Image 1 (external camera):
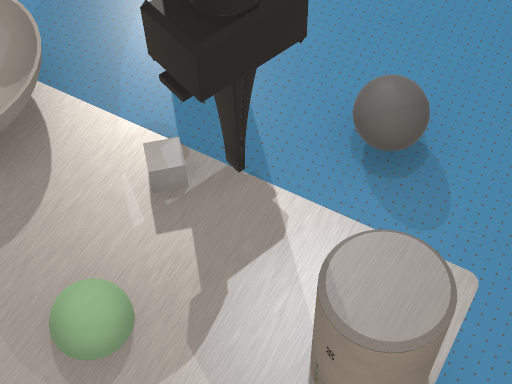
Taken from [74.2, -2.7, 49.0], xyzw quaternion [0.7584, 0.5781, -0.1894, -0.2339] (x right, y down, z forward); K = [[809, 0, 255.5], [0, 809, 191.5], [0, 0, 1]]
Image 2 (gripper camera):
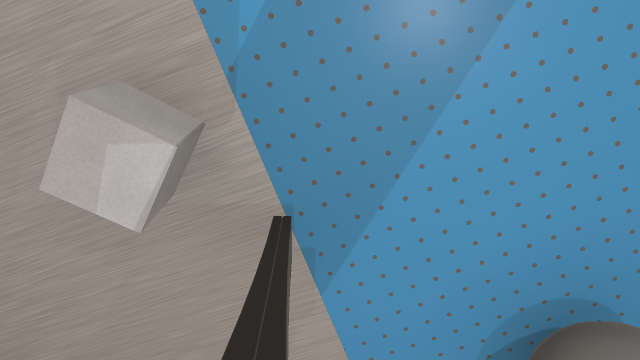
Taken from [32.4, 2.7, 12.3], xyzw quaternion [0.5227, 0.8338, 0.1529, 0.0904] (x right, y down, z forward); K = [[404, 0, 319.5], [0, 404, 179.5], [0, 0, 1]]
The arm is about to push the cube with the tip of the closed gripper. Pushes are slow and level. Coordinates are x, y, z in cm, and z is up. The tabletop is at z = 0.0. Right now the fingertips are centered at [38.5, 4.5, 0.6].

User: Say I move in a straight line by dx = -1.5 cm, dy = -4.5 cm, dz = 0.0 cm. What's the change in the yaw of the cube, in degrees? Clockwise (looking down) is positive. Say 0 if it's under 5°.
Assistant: -28
